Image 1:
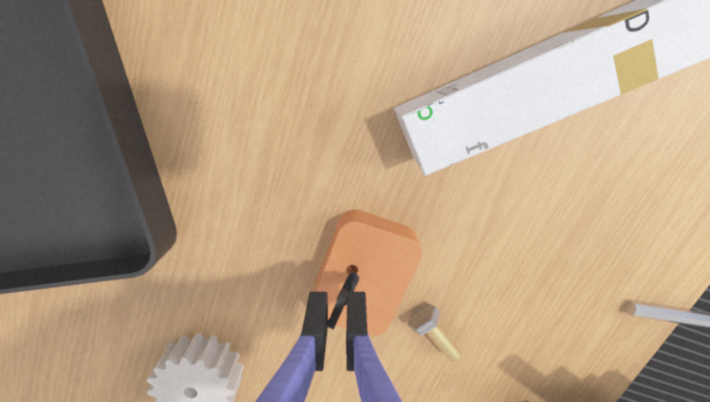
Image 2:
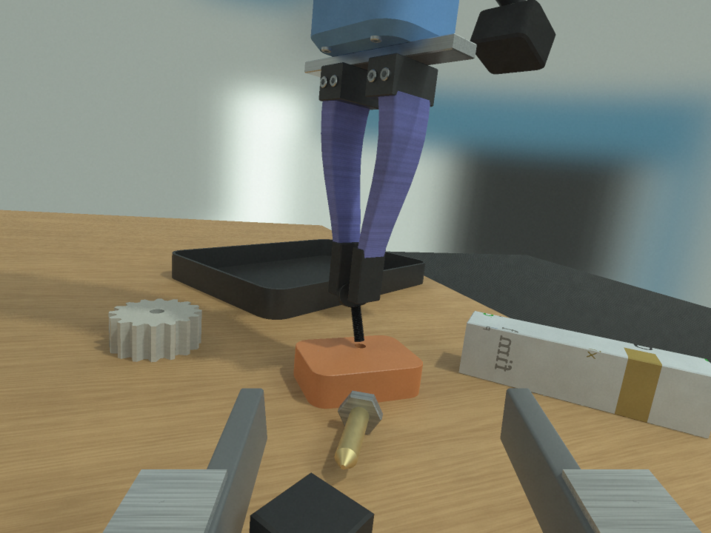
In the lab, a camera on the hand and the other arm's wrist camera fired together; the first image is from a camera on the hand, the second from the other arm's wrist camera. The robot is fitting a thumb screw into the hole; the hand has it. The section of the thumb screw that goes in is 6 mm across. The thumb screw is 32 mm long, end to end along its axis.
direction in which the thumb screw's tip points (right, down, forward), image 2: [0.11, 0.99, 0.04]
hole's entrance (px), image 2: [360, 345]
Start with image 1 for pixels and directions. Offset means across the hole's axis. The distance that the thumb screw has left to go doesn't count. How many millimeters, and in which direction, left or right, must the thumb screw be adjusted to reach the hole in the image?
0.9 mm, left
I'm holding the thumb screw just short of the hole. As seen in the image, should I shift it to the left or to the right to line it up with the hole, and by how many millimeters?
To the left, 0.9 mm
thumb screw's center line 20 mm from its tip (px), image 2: [355, 304]
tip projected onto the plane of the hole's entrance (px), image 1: [353, 273]
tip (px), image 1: [353, 277]
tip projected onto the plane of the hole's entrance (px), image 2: [358, 347]
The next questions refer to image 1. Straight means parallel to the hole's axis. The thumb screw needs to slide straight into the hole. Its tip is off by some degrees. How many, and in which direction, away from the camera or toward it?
2 degrees, toward the camera.
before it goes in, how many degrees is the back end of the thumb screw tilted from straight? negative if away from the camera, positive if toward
-2°
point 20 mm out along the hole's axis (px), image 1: [351, 292]
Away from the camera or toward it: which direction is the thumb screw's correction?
Toward the camera.
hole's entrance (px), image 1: [352, 270]
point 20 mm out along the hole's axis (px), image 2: [364, 311]
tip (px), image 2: [359, 340]
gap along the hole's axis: 3.6 mm
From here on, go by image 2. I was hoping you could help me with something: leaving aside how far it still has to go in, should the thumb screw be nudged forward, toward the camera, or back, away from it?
back
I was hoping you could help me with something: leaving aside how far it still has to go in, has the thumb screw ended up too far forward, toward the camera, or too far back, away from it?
forward
